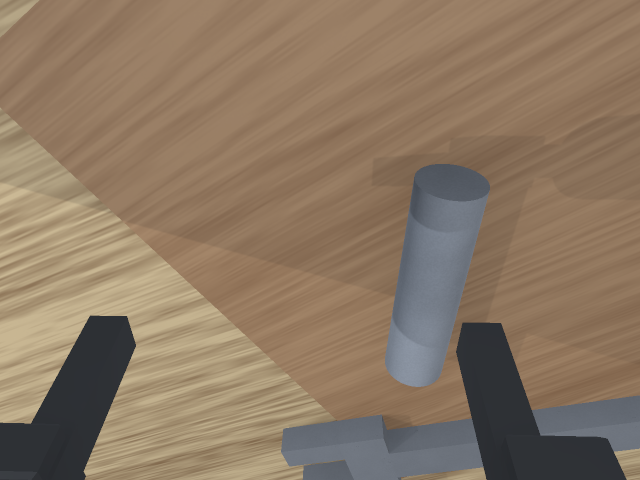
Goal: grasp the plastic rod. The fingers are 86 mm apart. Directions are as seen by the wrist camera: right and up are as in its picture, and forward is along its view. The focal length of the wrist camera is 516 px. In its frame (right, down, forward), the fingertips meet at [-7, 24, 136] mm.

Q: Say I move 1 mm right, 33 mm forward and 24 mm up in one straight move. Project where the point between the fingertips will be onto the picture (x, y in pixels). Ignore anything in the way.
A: [303, 239]

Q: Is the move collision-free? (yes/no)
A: yes

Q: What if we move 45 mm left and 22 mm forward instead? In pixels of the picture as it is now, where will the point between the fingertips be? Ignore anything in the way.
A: [152, 320]

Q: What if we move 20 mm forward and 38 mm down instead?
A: [297, 447]

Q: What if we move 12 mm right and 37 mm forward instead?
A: [335, 312]
